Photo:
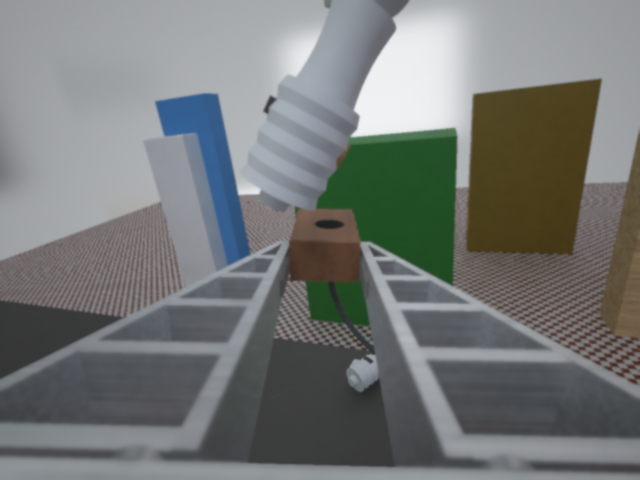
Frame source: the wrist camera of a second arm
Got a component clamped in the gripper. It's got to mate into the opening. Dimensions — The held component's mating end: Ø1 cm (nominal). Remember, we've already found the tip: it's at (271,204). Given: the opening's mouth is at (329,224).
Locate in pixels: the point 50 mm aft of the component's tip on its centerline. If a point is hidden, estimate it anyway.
(349,46)
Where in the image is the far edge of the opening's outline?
(328,219)
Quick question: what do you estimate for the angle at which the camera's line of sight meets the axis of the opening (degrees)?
71°
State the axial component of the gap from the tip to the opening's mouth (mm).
15.2 mm
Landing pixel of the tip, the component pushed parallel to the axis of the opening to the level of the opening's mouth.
(273,249)
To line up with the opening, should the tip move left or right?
Right
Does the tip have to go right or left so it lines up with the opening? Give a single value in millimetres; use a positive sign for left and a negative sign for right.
-20.4
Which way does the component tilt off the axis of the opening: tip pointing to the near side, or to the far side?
Near side
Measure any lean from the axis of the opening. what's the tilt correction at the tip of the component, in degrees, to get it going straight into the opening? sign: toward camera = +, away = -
-3°
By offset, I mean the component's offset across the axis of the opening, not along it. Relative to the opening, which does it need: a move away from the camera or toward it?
away
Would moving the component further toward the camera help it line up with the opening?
No
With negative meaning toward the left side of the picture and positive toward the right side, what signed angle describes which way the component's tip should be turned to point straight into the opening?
+27°
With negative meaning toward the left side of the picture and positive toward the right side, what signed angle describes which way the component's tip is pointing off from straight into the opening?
-27°
